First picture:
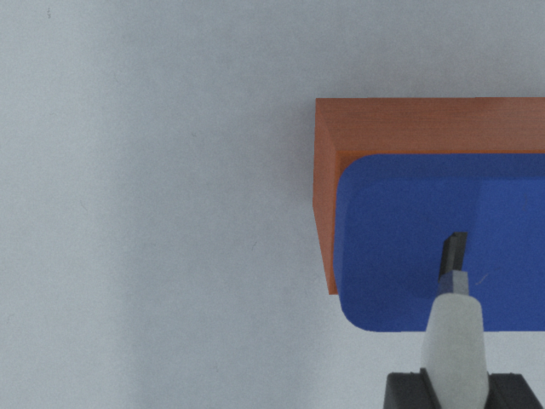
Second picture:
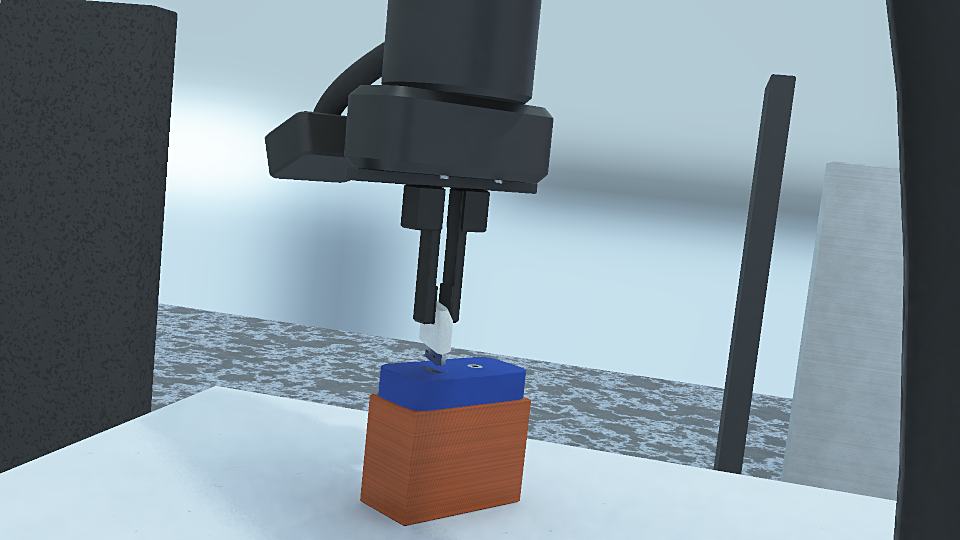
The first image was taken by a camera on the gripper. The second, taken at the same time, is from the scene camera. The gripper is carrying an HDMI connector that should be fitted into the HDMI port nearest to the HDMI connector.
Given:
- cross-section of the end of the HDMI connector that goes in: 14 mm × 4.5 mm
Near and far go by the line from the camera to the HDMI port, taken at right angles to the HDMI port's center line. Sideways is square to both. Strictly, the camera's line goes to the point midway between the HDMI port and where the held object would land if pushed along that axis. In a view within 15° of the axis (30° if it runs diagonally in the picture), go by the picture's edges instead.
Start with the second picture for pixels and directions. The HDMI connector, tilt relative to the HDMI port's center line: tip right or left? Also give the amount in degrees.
1° right
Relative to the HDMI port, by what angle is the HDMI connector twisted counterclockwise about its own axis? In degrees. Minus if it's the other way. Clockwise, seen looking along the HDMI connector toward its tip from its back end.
-1
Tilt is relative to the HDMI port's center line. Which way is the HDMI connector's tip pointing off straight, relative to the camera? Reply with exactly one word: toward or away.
away
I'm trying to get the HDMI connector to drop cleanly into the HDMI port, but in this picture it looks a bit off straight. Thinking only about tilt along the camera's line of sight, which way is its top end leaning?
Toward the camera
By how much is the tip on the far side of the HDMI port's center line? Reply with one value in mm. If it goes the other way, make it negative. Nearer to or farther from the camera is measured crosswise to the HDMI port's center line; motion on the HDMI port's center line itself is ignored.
-4.3
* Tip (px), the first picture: (448, 293)
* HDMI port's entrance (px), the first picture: (451, 262)
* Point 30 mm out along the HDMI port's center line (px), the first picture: (513, 357)
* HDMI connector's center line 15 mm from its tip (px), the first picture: (449, 355)
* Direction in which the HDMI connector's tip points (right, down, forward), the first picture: [0.24, -0.61, 0.76]
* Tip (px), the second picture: (433, 359)
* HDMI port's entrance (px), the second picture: (431, 370)
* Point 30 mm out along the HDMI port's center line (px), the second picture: (437, 313)
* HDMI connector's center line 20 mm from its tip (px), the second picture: (436, 326)
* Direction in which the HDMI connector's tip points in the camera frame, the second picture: [-0.08, 0.89, 0.46]
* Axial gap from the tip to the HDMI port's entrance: 6.4 mm
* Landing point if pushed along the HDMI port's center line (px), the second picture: (432, 371)
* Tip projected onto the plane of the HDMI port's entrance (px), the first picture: (438, 276)
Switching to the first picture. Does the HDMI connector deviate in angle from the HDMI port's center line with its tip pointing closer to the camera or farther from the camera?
Closer
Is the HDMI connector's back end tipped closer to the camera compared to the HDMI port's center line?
No
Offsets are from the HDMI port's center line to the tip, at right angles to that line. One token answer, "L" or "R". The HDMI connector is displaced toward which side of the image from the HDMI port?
L
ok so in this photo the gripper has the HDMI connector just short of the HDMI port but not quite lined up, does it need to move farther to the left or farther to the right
farther to the right
